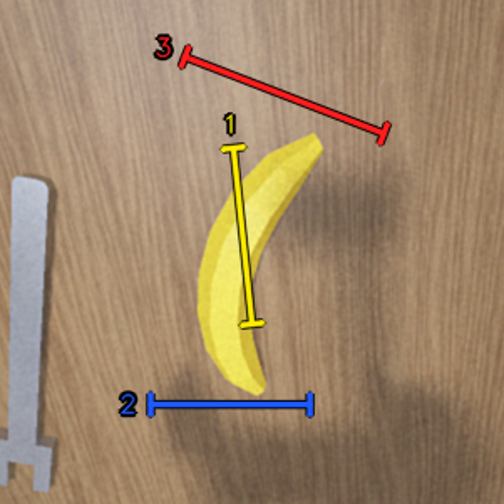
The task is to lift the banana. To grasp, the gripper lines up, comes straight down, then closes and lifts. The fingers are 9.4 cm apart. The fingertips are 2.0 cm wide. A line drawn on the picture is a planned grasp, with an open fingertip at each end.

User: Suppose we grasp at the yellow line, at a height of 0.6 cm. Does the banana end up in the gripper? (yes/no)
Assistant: no
